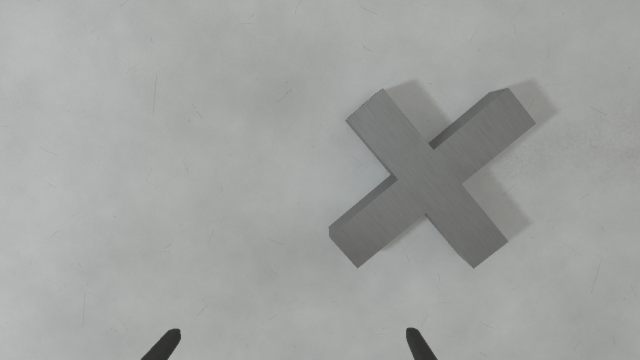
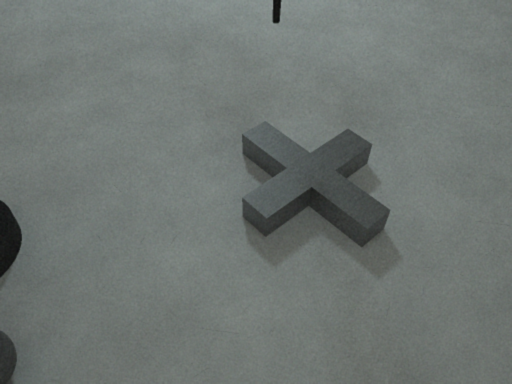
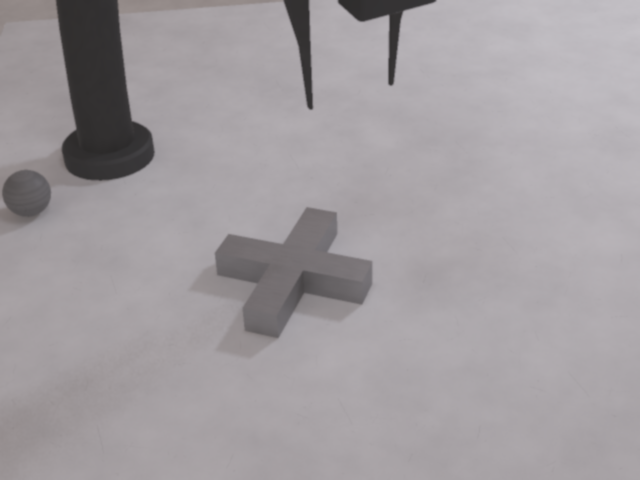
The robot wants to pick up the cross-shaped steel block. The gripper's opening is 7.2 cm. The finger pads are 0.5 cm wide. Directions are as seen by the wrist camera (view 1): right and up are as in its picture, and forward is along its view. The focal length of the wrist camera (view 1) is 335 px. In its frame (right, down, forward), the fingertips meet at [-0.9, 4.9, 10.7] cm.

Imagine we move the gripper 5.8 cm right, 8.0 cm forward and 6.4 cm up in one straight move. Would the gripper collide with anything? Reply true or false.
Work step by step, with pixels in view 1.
Path of the gripper's tip: [293, 334] to [408, 152]
Height above the table: 13.2 cm to 4.4 cm
Nothing is in the way.
Answer: false

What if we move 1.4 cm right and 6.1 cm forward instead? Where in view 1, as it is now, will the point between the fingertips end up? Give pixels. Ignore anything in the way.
[330, 278]

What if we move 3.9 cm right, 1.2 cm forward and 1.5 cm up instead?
[404, 277]
